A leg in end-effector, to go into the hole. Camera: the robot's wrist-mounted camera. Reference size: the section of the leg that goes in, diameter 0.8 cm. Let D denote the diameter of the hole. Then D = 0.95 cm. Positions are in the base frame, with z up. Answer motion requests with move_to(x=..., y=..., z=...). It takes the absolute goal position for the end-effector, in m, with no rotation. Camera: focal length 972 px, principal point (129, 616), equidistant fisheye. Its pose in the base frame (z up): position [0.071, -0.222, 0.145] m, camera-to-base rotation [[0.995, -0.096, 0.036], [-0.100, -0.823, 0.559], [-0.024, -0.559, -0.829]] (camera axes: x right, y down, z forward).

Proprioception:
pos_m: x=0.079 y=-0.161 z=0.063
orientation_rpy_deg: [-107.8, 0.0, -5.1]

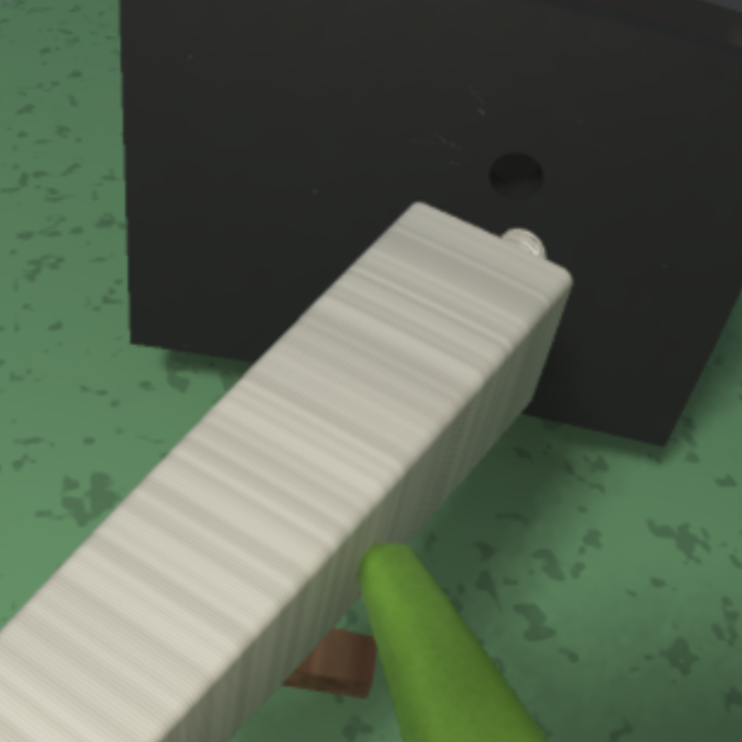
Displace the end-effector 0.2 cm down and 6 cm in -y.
move_to(x=0.079, y=-0.221, z=0.061)

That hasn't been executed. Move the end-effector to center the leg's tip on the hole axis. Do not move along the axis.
move_to(x=0.079, y=-0.161, z=0.064)
